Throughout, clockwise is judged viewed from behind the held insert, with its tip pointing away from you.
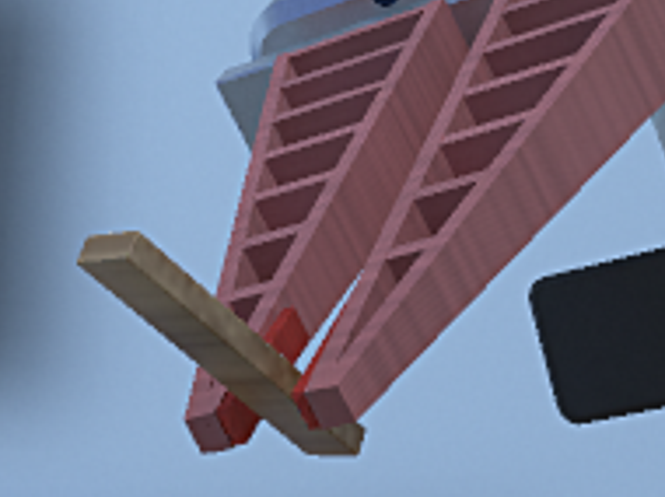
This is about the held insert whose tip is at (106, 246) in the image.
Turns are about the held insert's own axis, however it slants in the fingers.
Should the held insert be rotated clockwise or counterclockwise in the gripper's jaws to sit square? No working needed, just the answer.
Clockwise
